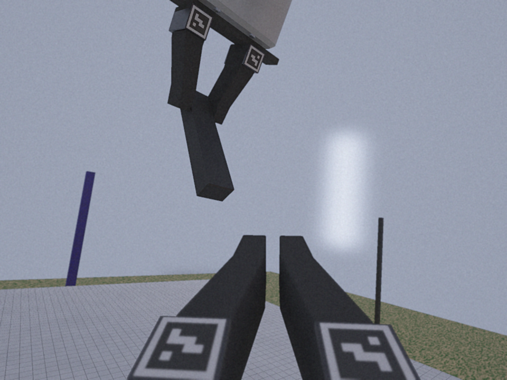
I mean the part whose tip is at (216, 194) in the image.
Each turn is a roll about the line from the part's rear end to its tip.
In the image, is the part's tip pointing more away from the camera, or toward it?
Toward
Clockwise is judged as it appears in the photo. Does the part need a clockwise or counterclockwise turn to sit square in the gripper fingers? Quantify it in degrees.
0 degrees
